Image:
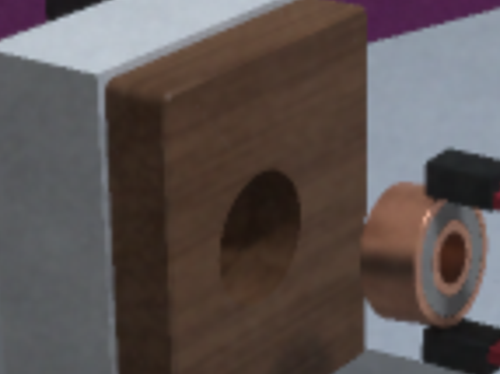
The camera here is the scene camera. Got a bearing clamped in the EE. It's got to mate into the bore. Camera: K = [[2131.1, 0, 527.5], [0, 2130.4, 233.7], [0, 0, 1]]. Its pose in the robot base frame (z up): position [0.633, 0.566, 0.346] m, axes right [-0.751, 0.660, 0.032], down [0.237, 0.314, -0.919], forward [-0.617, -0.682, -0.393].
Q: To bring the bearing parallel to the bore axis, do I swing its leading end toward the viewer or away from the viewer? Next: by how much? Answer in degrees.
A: toward, 3°
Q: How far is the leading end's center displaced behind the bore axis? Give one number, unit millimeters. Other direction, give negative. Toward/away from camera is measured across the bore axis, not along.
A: 13.7
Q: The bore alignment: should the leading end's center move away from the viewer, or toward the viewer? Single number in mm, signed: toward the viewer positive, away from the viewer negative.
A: 13.7
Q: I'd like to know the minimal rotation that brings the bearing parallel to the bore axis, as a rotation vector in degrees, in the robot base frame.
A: [-6, -2, 0]
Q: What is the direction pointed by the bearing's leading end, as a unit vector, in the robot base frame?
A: [0.34, -0.93, -0.12]
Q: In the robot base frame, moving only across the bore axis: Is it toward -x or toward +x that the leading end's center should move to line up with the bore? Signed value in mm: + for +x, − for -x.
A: 13.8
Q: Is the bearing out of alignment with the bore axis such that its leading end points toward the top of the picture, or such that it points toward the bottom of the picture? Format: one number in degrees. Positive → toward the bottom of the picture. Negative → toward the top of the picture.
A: 6
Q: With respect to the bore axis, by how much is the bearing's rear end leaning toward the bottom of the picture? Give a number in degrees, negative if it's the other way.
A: -6
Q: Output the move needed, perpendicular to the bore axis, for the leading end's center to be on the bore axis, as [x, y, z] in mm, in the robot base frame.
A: [13.8, 5.0, 1.4]
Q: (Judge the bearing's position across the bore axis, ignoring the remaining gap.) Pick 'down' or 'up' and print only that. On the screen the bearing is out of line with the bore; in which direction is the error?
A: up
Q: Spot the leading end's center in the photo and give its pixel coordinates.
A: (398, 251)
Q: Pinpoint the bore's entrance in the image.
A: (261, 238)
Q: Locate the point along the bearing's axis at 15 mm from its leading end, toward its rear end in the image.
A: (449, 257)
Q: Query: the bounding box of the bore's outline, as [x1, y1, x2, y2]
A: [219, 169, 300, 305]
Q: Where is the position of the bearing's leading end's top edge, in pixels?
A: (409, 182)
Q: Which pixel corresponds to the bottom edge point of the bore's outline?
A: (243, 305)
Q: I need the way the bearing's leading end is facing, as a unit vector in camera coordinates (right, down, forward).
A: [-0.87, -0.10, 0.47]
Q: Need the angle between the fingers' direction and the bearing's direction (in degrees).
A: 7°
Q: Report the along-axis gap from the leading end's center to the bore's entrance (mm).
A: 31.8 mm
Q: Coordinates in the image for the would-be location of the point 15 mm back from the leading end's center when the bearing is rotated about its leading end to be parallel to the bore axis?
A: (449, 264)
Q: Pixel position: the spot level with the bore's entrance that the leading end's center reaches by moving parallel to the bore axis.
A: (294, 224)
